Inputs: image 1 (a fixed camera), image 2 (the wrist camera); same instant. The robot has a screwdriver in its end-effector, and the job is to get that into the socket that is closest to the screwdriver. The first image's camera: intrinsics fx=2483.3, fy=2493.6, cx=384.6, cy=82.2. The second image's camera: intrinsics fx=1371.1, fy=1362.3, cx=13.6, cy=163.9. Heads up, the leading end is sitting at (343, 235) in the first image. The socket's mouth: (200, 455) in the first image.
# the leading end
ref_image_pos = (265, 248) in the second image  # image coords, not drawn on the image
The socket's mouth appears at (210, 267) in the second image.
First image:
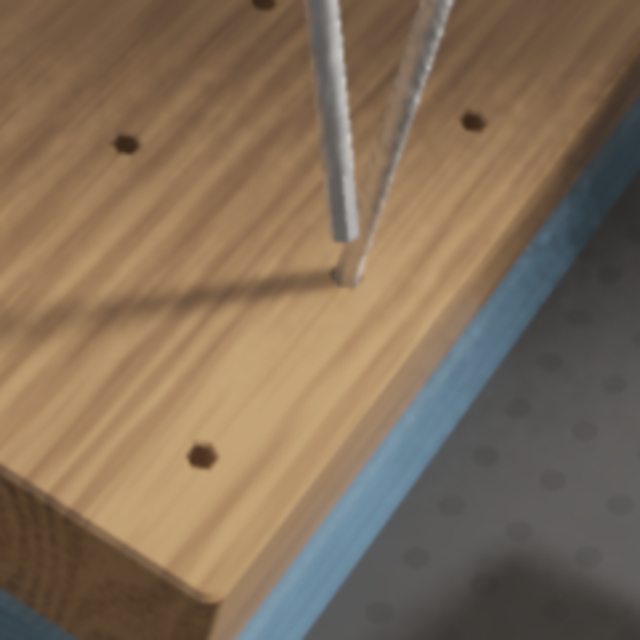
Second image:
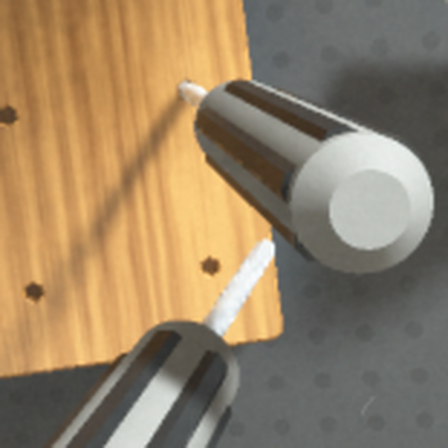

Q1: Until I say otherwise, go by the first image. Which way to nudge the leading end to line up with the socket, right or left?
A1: Left

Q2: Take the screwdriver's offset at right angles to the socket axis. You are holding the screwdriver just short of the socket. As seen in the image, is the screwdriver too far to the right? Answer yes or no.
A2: Yes

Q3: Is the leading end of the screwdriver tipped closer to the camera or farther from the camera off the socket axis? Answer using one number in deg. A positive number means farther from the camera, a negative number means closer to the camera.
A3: -6

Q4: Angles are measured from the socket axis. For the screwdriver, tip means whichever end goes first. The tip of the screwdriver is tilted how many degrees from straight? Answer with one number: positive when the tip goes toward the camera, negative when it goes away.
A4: +6°

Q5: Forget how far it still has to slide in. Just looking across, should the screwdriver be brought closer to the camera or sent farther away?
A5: closer

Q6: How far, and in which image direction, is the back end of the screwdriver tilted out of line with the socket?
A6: 17° to the left

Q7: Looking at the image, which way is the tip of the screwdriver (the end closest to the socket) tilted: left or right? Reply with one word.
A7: right
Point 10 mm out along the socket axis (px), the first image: (214, 408)
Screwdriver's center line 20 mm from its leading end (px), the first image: (330, 96)
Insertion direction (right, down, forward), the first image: [-0.21, 0.67, 0.71]
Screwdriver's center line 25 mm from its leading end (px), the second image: (241, 284)
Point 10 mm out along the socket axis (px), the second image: (217, 278)
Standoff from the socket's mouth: 37 mm
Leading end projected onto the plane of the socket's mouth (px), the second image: (231, 211)
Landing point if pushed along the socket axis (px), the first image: (284, 422)
